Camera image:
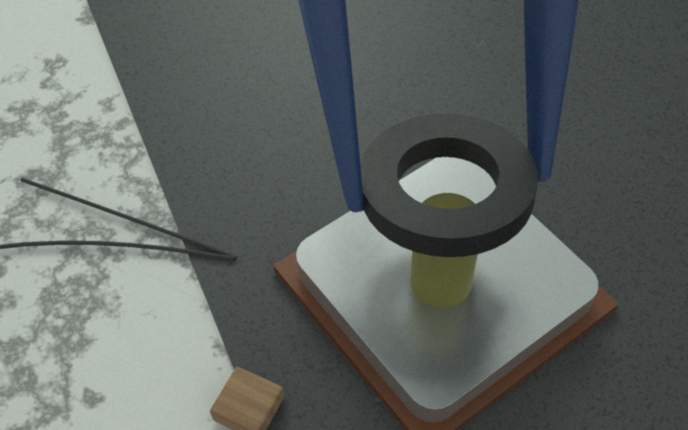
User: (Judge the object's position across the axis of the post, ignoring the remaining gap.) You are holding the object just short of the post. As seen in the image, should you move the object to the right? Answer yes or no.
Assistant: Yes
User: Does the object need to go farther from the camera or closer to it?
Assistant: Closer to the camera, by 9.5 mm.
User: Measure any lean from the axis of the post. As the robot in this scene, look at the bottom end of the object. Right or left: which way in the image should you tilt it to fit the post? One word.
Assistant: left
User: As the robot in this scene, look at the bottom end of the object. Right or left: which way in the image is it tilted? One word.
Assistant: right
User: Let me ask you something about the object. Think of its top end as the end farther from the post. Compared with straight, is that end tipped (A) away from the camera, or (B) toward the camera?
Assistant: A
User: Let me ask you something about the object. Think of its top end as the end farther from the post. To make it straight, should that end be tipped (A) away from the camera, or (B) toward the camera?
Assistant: B
